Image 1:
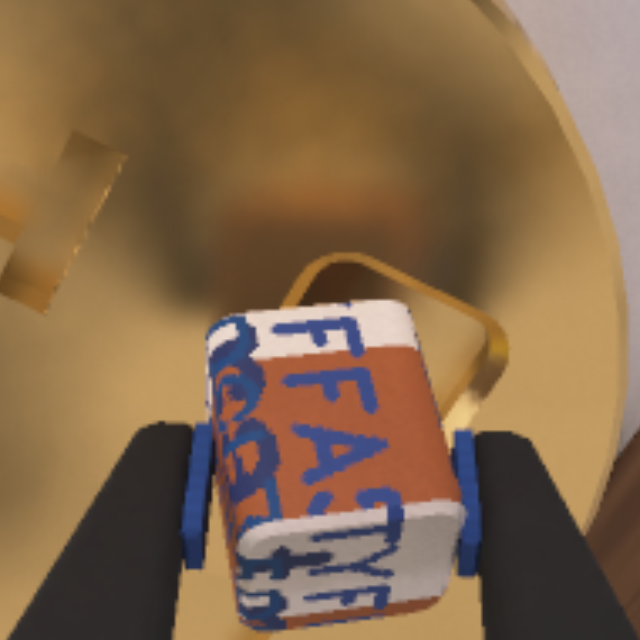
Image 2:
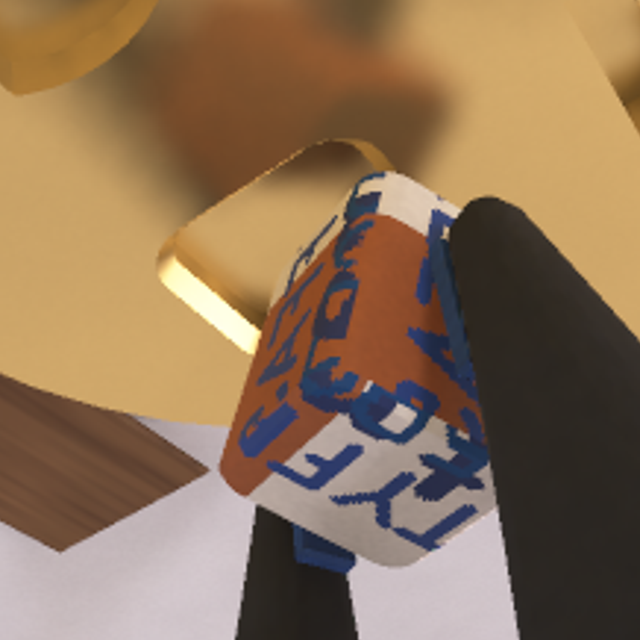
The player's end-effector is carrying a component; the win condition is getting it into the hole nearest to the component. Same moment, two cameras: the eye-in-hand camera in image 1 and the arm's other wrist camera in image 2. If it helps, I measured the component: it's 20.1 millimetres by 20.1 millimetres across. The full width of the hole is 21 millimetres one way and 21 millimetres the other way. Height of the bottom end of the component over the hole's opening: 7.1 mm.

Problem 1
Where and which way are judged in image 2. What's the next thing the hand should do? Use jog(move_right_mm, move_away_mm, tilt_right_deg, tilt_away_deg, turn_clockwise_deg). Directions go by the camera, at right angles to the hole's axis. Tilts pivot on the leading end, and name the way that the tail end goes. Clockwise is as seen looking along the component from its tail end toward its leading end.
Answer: jog(-8.8, 1.1, 23, 9, 28)
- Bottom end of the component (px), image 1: [304, 365]
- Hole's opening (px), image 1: [370, 376]
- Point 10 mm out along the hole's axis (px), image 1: [373, 427]
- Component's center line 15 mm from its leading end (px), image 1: [331, 490]
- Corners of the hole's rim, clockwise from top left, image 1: [331, 256], [505, 341], [405, 485], [237, 409]
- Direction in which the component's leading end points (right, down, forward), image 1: [-0.18, -0.68, 0.71]
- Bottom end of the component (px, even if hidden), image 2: [412, 273]
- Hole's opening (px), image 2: [308, 258]
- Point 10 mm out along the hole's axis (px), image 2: [333, 334]
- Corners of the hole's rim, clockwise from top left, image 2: [159, 258], [344, 140], [447, 257], [278, 357]
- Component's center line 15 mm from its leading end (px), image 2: [386, 395]
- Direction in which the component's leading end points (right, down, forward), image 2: [0.26, -0.67, 0.69]
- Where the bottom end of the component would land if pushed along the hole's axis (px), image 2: [391, 220]
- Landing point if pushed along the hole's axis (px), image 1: [305, 330]
